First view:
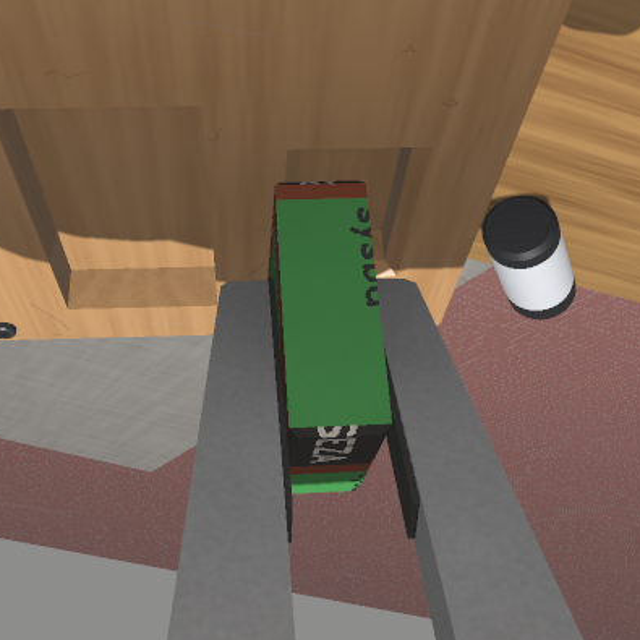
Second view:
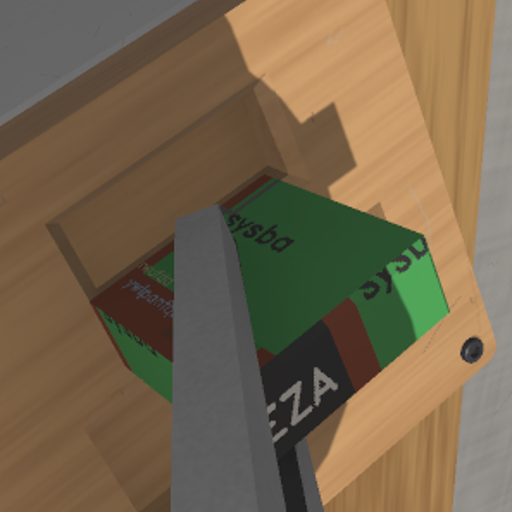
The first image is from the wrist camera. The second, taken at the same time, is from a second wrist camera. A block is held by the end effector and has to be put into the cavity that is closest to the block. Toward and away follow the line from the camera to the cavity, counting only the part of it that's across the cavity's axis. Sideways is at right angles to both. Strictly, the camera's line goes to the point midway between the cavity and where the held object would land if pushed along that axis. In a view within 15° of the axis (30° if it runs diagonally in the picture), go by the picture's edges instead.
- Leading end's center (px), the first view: (311, 232)
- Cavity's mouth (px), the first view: (348, 220)
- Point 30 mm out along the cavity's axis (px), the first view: (365, 424)
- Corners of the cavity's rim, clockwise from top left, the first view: (302, 158), (415, 156), (385, 270), (293, 273)
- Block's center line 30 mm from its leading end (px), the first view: (328, 452)
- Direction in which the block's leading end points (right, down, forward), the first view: [-0.06, -0.87, 0.48]
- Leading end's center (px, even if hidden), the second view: (192, 266)
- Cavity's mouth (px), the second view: (188, 201)
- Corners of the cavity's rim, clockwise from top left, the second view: (64, 227), (261, 91), (296, 178), (113, 312)
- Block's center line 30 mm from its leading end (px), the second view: (338, 349)
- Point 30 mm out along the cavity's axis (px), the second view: (324, 276)
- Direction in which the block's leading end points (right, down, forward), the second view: [-0.53, -0.23, 0.82]
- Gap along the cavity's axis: 5 mm
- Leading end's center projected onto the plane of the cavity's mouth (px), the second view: (175, 255)
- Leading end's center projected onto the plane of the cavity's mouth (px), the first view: (309, 203)

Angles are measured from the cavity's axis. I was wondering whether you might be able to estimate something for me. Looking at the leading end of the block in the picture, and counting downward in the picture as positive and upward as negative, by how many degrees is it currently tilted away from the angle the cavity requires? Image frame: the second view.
+2.3°

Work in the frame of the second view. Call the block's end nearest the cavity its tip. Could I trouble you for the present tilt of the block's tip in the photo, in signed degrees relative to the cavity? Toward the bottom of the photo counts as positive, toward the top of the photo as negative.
+2.3°

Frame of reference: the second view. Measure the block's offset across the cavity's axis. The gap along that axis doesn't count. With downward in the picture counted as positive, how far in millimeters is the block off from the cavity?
+7 mm

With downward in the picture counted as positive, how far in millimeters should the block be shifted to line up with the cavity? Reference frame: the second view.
-7 mm

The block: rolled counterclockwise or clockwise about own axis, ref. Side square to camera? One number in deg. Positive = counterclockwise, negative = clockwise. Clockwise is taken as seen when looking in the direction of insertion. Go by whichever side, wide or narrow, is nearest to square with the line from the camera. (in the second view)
-29.0

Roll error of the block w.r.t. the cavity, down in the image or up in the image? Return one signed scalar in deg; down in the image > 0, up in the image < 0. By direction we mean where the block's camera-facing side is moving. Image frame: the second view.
-1.2

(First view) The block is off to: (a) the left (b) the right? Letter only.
a
